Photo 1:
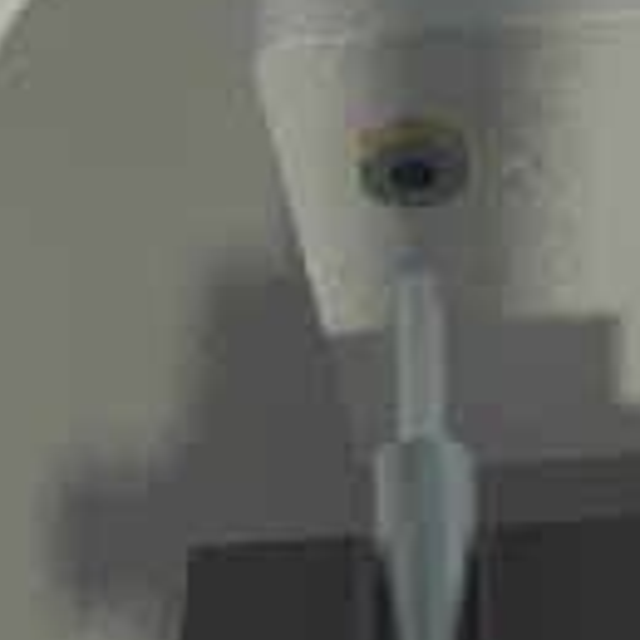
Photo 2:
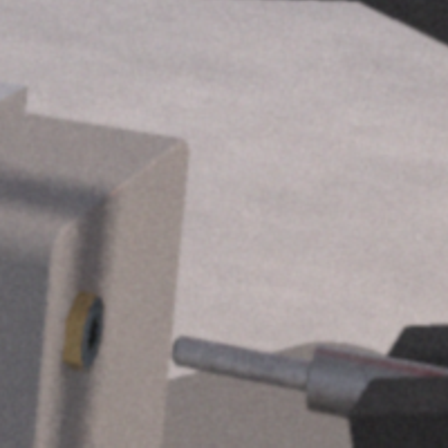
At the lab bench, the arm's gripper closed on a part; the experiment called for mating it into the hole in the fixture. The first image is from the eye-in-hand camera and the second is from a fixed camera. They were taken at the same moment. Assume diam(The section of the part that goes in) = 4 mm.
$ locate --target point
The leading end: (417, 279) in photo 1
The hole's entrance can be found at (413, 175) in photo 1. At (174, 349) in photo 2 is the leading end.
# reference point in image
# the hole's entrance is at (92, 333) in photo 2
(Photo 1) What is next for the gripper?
It's lined up and straight, so guide it straight in.
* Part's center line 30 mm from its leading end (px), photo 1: (429, 594)
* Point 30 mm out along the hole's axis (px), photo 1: (424, 474)
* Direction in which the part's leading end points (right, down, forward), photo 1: [-0.04, -0.92, 0.39]
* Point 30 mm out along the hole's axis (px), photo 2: (322, 379)
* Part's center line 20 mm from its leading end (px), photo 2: (330, 380)
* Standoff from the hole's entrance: 0.0110 m
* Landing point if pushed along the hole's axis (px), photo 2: (92, 333)
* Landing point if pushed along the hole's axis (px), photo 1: (414, 174)

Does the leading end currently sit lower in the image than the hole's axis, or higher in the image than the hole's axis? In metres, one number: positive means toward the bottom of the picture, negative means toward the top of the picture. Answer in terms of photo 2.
0.0000
